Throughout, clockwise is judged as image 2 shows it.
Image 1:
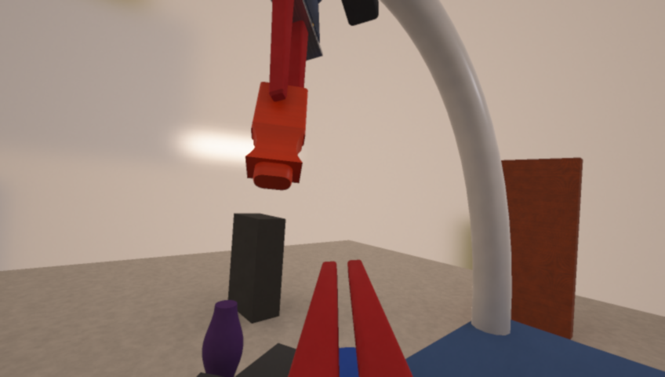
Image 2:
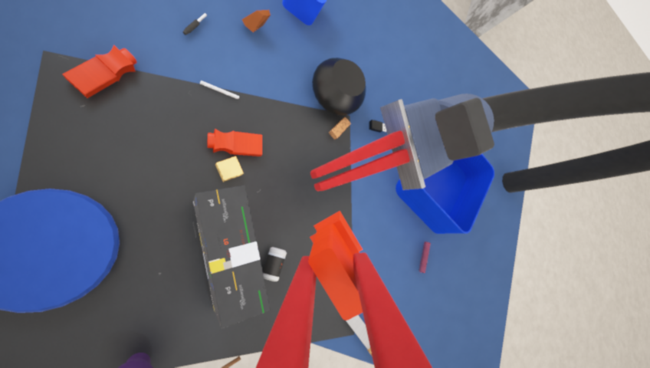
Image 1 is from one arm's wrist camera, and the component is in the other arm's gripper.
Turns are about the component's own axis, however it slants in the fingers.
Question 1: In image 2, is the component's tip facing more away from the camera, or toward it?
Away
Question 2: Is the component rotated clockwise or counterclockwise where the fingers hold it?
Counterclockwise
